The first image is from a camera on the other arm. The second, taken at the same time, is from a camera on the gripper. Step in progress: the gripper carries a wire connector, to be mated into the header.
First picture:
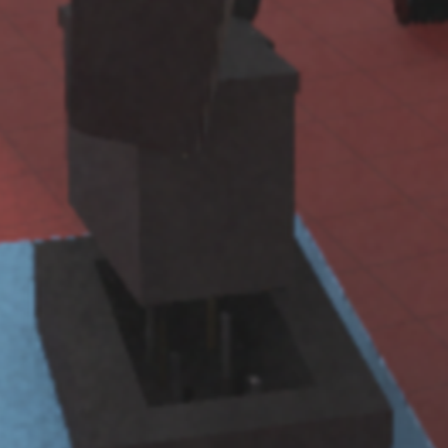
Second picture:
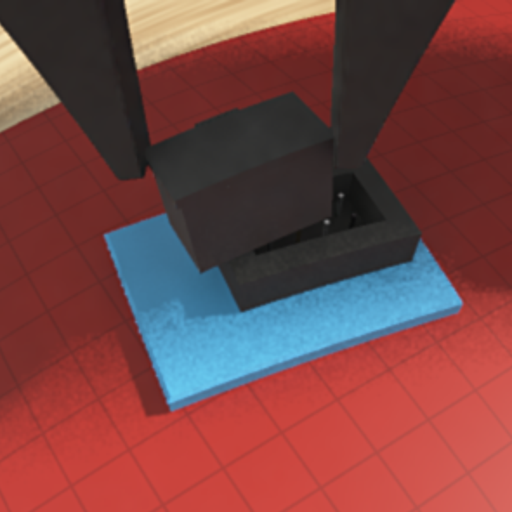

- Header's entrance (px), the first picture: (199, 319)
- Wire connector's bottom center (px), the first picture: (176, 245)
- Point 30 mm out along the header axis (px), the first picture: (197, 9)
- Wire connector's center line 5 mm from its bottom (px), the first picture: (175, 196)
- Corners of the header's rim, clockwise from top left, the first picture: (93, 260), (244, 243), (318, 386), (147, 408)
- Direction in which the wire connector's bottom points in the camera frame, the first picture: [-0.01, 0.94, 0.33]
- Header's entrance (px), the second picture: (307, 210)
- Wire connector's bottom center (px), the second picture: (249, 219)
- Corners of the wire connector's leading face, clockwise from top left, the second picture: (170, 225), (294, 172), (331, 217), (200, 274)
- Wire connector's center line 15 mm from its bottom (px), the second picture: (241, 164)
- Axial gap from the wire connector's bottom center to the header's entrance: 2 mm
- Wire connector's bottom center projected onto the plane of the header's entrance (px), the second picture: (249, 225)
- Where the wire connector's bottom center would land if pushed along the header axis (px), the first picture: (176, 260)

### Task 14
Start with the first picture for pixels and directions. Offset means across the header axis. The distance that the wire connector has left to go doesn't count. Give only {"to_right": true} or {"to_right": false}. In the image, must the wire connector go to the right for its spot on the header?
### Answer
{"to_right": true}

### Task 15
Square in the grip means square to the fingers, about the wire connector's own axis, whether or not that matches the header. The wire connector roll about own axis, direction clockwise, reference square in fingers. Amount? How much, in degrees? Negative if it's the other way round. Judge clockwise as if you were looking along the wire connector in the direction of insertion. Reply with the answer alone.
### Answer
-26

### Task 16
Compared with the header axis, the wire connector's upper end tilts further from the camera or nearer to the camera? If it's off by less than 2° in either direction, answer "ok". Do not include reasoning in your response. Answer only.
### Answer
Further

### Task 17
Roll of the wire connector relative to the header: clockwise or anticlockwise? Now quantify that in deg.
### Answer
5° anticlockwise

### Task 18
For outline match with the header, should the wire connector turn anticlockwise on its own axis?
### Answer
No

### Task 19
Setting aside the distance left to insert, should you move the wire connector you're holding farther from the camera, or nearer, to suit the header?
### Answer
Nearer

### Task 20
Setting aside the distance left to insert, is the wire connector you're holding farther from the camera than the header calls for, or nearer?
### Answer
Farther
